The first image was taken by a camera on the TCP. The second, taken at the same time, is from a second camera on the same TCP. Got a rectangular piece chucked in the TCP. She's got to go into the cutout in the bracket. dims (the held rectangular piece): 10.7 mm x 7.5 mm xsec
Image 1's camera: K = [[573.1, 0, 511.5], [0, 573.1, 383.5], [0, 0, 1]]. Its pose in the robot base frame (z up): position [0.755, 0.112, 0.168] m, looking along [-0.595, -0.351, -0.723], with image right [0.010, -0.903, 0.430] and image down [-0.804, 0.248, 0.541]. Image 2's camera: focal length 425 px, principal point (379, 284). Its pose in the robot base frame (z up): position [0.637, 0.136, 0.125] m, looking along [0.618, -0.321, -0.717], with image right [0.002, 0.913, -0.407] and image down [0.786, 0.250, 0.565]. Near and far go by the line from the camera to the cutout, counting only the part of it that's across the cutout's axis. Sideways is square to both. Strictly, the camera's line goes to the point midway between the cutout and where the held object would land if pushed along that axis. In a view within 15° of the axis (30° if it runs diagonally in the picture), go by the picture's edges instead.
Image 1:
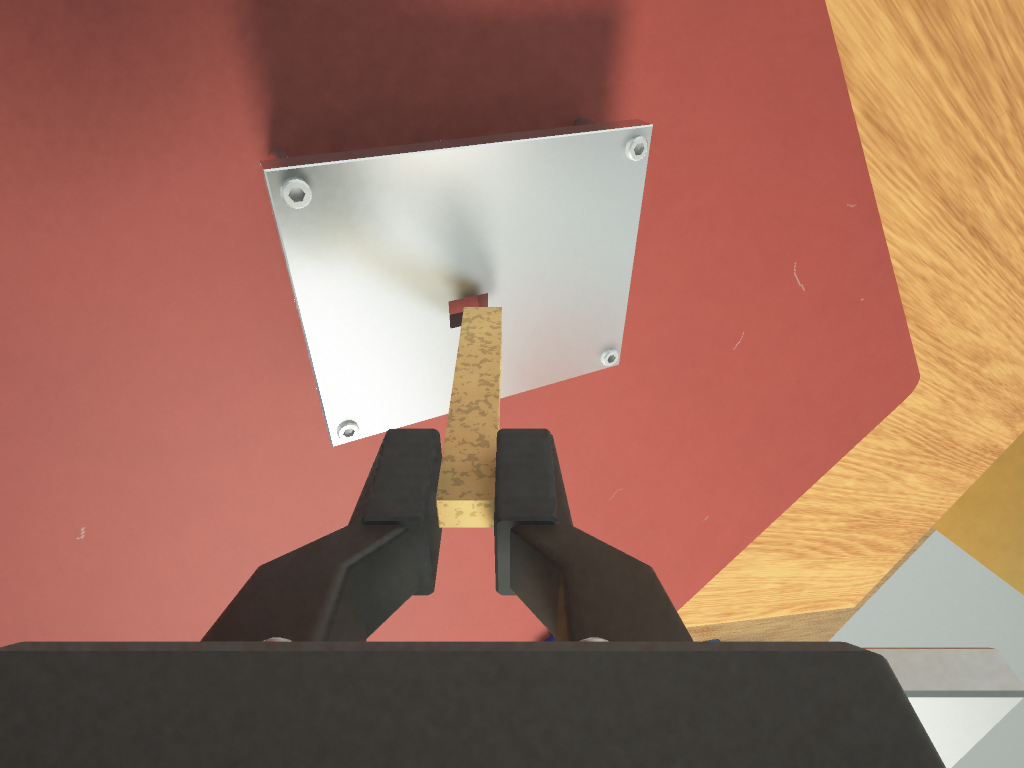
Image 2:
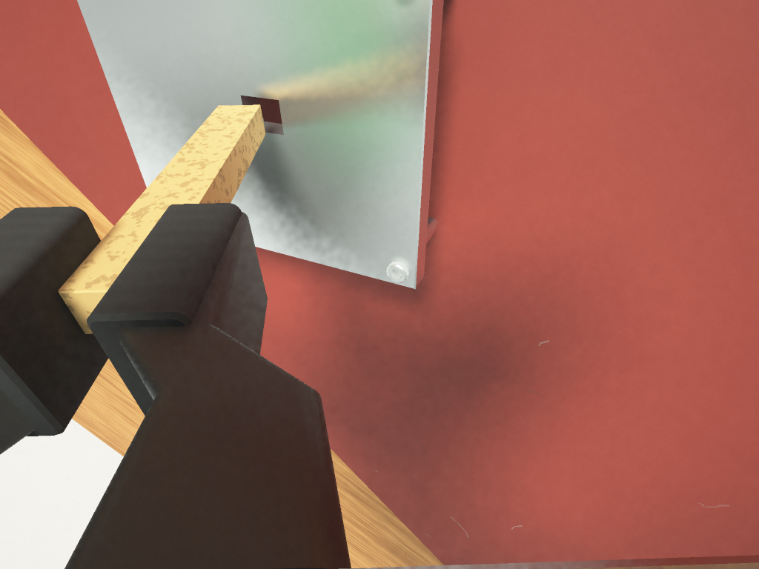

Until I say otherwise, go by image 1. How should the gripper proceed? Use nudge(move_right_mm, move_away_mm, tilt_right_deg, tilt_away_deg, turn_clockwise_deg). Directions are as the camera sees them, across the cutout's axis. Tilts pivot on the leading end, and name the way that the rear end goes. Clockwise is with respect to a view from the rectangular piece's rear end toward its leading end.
nudge(-1.8, -1.2, 20, 16, 0)

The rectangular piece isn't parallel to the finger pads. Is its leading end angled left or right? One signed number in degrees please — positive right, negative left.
0
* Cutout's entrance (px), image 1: (469, 310)
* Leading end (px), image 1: (483, 318)
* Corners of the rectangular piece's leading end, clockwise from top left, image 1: (464, 306), (501, 306), (502, 329), (465, 329)
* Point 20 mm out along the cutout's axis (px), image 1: (497, 344)
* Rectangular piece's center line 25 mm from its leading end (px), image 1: (479, 366)
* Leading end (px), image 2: (242, 120)
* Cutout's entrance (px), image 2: (262, 115)
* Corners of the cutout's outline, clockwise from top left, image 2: (240, 95), (278, 100), (283, 135), (247, 129)
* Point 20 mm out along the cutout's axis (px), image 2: (210, 139)
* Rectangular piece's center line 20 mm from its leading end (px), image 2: (222, 149)
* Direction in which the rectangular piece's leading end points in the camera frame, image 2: [-0.02, -0.63, 0.77]
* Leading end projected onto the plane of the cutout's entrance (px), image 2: (255, 114)
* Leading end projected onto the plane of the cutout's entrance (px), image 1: (475, 309)

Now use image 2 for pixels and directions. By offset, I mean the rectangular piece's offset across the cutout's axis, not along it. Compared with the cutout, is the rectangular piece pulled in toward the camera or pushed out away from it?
Pushed out

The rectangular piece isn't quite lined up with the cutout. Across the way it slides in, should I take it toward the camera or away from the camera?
toward
